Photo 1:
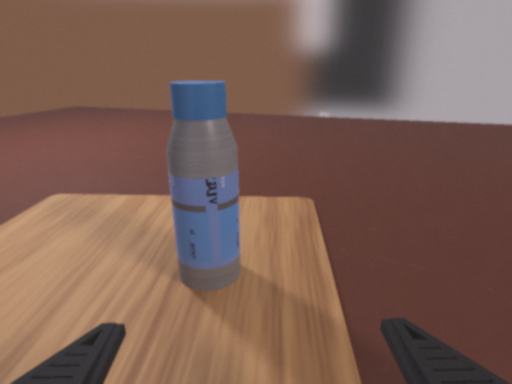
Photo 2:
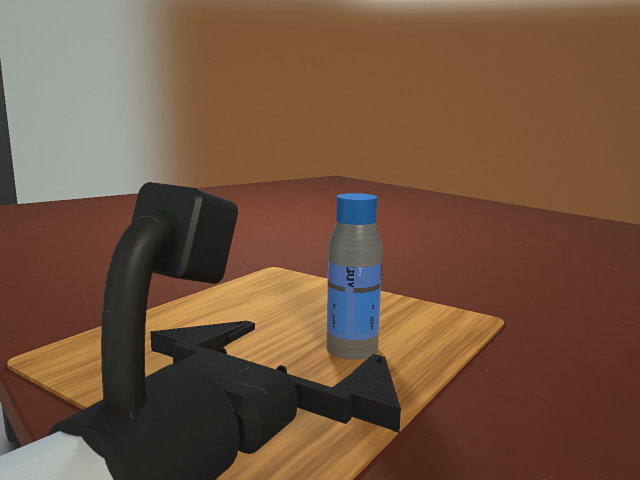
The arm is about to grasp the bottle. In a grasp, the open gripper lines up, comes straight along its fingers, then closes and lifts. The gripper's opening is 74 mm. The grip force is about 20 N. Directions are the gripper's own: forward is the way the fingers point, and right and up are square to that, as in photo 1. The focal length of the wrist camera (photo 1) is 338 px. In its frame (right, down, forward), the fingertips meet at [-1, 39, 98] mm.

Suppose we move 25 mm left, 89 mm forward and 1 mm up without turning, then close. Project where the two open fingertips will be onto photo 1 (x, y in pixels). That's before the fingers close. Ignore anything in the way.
[136, 204] and [274, 202]

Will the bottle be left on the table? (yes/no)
yes
